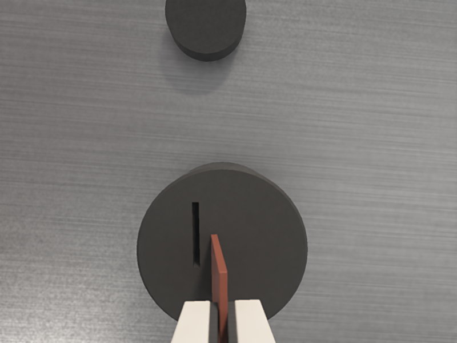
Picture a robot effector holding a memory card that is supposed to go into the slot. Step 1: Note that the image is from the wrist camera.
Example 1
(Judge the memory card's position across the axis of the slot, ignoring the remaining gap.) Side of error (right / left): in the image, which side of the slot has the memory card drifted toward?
Right
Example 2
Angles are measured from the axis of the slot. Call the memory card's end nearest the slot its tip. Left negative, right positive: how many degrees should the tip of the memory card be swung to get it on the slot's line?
5°
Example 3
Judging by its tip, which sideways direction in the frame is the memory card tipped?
Left
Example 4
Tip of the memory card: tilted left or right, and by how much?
Left by 5°
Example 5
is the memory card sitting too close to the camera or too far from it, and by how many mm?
too far from the camera, 10.6 mm
